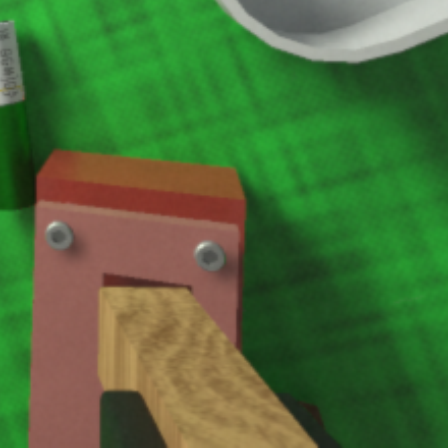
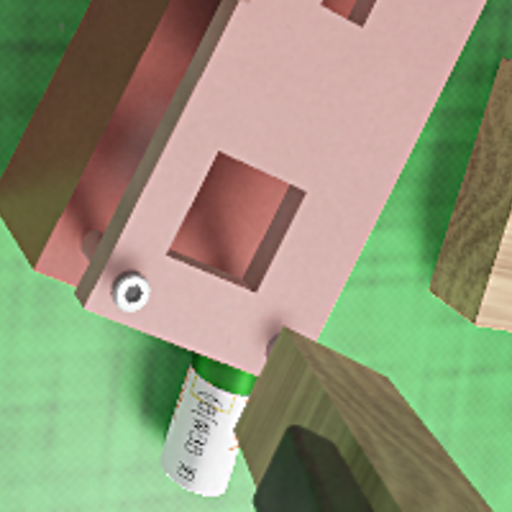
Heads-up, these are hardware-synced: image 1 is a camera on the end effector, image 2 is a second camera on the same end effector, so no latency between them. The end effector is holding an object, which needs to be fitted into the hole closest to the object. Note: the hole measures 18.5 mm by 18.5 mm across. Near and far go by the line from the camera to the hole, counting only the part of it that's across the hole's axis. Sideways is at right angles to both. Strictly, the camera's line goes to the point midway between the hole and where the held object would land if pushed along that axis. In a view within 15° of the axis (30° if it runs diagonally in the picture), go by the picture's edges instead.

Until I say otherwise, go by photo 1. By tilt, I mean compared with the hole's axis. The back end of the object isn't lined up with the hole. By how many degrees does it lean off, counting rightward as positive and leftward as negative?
+18°
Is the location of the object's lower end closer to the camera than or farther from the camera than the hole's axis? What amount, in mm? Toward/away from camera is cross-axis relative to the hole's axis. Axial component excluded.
11.8 mm closer
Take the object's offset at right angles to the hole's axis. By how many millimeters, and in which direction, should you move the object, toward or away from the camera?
11.8 mm away from the camera
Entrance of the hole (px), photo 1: (145, 322)
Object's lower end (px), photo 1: (141, 330)
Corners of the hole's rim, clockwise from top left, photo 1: (102, 272), (192, 285), (190, 374), (100, 357)
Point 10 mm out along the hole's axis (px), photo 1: (144, 343)
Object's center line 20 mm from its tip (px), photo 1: (179, 392)
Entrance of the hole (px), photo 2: (237, 223)
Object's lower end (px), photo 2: (309, 402)
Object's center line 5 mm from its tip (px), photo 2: (320, 421)
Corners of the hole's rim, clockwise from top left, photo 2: (218, 150), (307, 191), (256, 293), (165, 255)
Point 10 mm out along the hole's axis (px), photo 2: (269, 250)
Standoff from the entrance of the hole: 31.1 mm
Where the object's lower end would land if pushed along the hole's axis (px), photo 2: (204, 289)
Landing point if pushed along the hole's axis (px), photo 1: (147, 266)
